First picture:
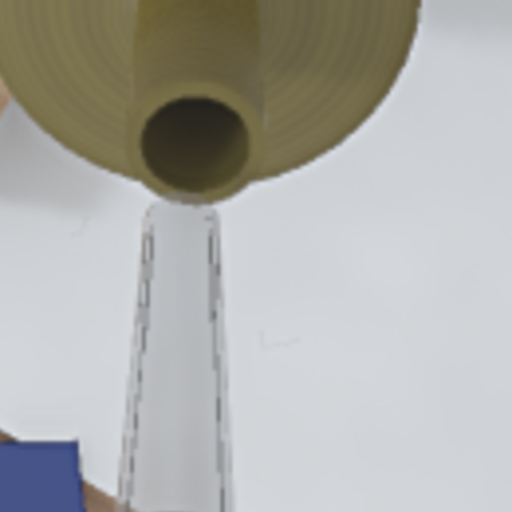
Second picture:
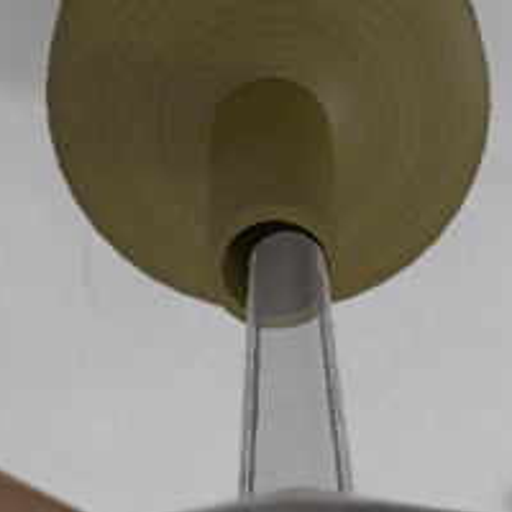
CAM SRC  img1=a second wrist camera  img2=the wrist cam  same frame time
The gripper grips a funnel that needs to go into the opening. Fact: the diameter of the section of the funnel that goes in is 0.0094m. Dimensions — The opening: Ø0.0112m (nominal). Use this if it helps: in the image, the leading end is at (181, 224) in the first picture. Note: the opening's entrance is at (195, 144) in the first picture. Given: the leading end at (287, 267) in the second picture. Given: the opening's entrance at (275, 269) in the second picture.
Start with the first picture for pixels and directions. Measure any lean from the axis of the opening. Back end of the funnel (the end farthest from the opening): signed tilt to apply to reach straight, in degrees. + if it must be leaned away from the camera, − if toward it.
-2°
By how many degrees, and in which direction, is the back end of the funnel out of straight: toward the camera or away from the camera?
2°, away from the camera
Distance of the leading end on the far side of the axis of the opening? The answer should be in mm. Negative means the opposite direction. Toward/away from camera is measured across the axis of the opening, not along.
4.6
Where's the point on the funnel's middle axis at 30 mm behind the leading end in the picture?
(177, 436)
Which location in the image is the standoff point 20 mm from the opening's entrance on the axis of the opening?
(193, 255)
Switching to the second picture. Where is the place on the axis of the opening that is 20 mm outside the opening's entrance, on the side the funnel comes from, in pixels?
(278, 378)
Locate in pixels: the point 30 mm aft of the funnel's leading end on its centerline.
(294, 439)
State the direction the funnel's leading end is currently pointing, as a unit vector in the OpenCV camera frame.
[-0.06, -0.65, 0.75]
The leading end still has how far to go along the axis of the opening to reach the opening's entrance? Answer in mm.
7.6 mm
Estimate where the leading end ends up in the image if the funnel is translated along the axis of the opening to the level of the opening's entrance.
(286, 229)
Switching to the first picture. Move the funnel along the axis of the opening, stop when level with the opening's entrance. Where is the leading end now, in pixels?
(183, 183)
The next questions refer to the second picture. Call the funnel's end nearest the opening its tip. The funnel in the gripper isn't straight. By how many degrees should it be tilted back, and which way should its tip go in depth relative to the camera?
2°, tip toward the camera
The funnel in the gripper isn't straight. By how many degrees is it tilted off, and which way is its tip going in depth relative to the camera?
2°, tip away from the camera
